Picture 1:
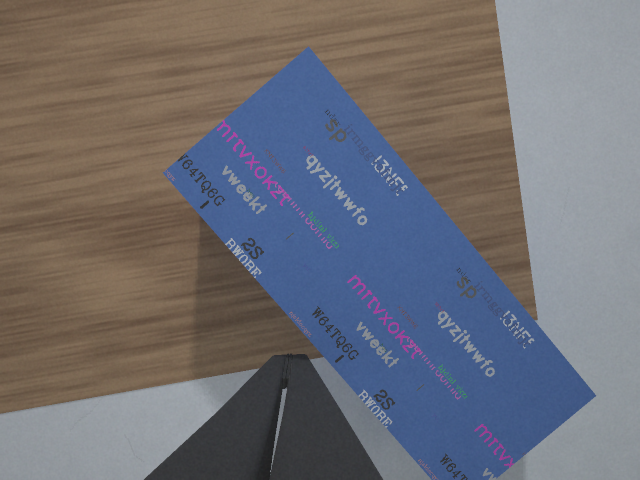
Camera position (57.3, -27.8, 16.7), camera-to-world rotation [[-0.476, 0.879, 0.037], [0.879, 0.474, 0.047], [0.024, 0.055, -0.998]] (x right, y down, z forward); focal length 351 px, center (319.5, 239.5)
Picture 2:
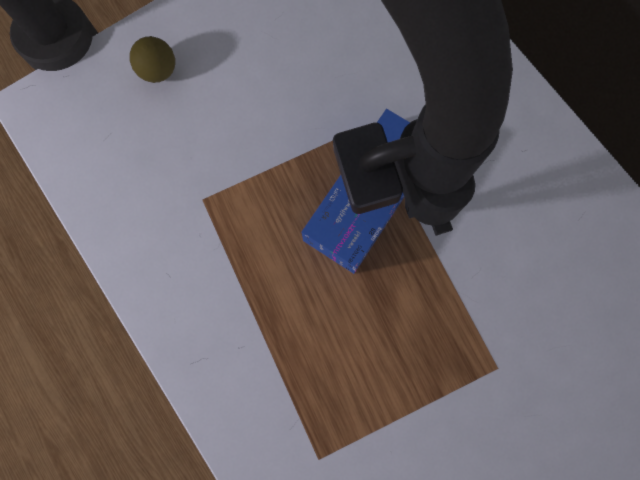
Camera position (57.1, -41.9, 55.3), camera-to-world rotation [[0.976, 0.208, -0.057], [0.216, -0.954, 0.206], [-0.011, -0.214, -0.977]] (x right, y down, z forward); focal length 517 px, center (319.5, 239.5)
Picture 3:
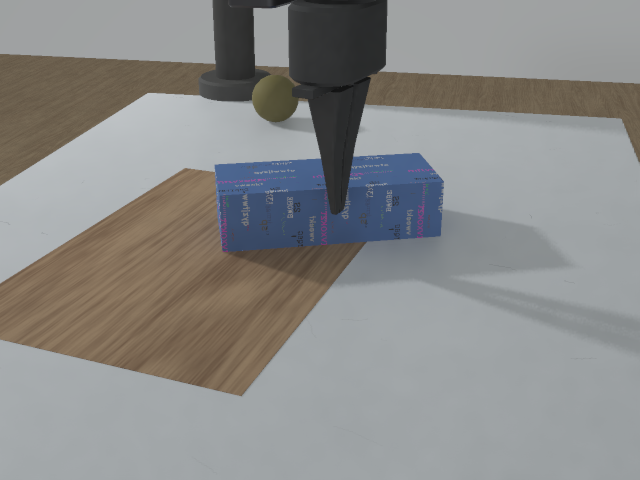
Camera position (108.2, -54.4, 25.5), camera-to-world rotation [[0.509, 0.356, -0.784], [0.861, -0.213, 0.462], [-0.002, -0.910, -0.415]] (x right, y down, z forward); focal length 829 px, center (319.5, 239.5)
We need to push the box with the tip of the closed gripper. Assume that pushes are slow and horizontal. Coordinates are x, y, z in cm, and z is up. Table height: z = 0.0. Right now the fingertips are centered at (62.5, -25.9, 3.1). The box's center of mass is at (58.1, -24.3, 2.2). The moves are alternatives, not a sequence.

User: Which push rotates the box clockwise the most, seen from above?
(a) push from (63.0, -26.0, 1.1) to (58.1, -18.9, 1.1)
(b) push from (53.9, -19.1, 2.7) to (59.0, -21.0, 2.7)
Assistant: (b)

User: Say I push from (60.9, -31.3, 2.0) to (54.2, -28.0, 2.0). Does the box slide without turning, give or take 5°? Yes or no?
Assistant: No

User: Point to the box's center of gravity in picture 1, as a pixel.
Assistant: (375, 277)

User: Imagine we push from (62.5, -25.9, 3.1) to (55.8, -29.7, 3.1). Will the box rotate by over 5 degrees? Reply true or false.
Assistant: true

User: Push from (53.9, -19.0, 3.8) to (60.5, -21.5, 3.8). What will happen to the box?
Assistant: It slides, and turns clockwise by about 30° (seen from above).

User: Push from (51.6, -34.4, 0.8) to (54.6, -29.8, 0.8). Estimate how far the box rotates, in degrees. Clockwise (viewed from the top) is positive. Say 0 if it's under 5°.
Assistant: 0

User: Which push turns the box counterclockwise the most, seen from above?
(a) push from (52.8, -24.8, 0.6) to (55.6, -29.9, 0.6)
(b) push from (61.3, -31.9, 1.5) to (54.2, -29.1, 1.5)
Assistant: (a)

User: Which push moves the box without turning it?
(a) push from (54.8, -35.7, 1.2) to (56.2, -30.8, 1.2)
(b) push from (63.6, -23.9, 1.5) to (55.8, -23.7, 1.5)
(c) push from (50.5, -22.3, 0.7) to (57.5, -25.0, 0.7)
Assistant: (a)
